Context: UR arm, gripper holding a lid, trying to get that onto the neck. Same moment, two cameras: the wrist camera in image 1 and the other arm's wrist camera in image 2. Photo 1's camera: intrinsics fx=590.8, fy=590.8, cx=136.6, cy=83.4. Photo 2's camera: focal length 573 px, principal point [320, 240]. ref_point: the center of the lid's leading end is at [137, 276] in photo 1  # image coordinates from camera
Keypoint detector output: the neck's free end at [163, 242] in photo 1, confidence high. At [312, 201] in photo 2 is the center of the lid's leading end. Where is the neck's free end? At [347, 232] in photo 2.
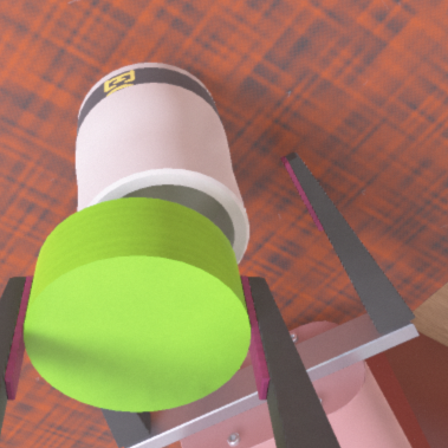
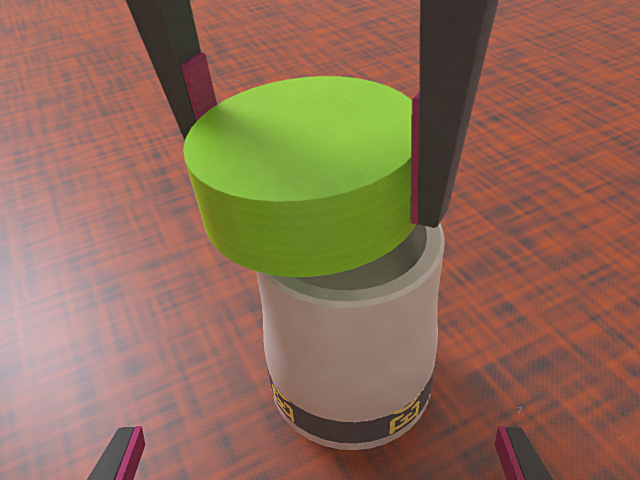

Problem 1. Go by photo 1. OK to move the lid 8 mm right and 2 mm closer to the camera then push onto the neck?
No. Swing the lid's back end 3 degrees right, pivoting on its leading end. Then make that move, and guide it straight on.
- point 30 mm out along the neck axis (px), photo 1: [175, 330]
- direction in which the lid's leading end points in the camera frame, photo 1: [0.00, -0.46, 0.89]
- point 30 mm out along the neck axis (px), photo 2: [344, 131]
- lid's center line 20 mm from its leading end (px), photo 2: [303, 130]
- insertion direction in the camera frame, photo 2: [0.05, 0.74, 0.67]
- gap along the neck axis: 10 mm
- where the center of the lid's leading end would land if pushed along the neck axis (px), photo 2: [314, 230]
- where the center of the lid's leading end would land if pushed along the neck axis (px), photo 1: [135, 251]
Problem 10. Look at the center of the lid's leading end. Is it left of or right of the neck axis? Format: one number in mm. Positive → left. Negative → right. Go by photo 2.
8
